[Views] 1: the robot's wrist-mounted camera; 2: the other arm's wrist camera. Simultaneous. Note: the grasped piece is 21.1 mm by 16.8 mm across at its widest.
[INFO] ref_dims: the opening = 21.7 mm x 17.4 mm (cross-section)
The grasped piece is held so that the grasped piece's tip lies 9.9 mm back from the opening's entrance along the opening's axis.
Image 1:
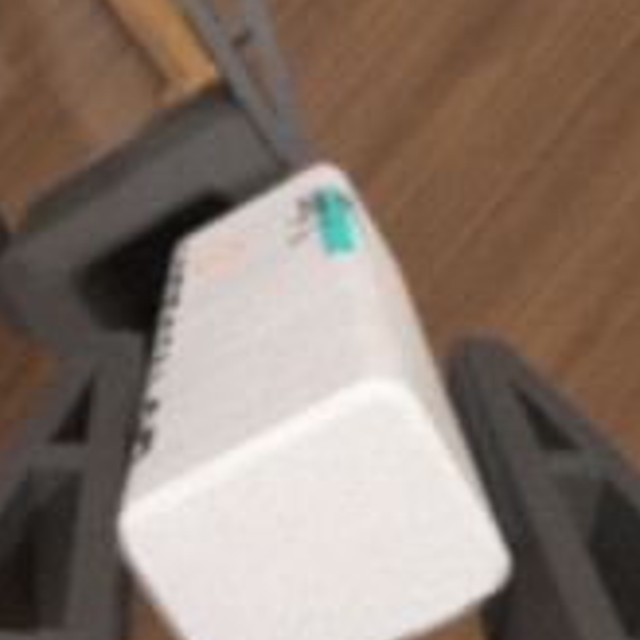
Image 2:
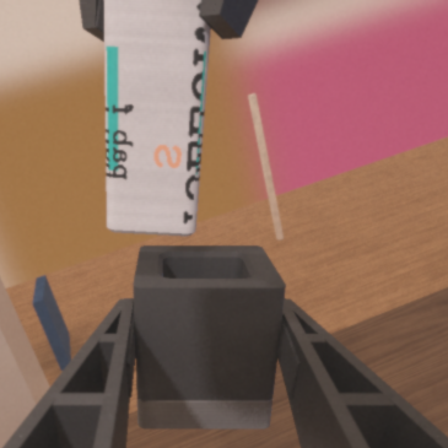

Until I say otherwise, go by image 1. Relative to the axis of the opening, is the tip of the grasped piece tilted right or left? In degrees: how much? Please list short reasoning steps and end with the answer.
Tip at (286, 265)
50 mm back along its center line: (301, 434)
If it were straight, that would be at (334, 432)
The difference has a component of 33.3 px left
At about 13.15 px/mm, that's 33.3 / 13.15 = 2.5 mm
Its tail end leans asin(2.5 / 50) = 3° that way, so its tip points right
Final answer: right, 3°
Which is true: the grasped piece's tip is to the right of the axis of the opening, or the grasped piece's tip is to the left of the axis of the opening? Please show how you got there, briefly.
Tip at (286, 265), opening at (181, 294)
Gap along the axis ≈ 9.9 mm
Pushed straight in, it lands at (280, 244)
Its miss has a component of 105.0 px right
Scale that way ≈ 8.43 px/mm
Offset = 105.0 / 8.43 = 12.5 mm
Final answer: right
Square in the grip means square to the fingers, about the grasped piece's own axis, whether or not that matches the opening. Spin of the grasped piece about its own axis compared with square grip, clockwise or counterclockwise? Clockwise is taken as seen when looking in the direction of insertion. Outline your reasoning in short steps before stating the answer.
Across its tip, its midline runs from (212, 306) to (363, 223)
Square in the fingers, that would run from (200, 263) to (373, 267)
So it's rolled about 32° counterclockwise
Final answer: counterclockwise
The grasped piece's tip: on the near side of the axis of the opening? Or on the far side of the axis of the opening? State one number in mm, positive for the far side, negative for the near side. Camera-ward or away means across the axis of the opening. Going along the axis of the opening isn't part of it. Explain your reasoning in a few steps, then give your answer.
Image 1: tip at (286, 265), opening at (181, 294)
Image 2: tip at (152, 225), opening at (204, 263)
Let g be the gap along the axis, d the offset away from image 1's camera, and s the offset to the right in image 1
s ≈ 12.4 mm
In image 1 it looks -3.3 mm out along the axis: 0.28 g + 0.95 d - 0.13 s = -3.3
In image 2 it looks 9.3 mm out along the axis: 0.94 g + 0.33 d + 0.12 s = 9.3
Solving: g = 10.0 mm, d = -4.7 mm
Final answer: -4.7
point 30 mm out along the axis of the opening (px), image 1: (181, 378)
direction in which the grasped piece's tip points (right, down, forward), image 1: [0.05, -0.25, 0.97]
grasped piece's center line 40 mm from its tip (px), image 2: (158, 42)
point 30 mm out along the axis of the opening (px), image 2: (209, 141)
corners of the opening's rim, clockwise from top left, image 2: (162, 252), (241, 252), (253, 276), (162, 276)
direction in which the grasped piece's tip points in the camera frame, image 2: [-0.04, 0.91, 0.41]
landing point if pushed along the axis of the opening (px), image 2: (153, 262)
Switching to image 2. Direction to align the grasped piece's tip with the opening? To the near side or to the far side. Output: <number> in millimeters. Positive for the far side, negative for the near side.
-0.7
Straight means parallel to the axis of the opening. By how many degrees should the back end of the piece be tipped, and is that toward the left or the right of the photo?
3°, toward the left.
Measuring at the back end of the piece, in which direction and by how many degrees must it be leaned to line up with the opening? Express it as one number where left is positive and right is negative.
+3°
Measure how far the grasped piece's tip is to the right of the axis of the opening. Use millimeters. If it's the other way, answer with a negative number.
-13.3
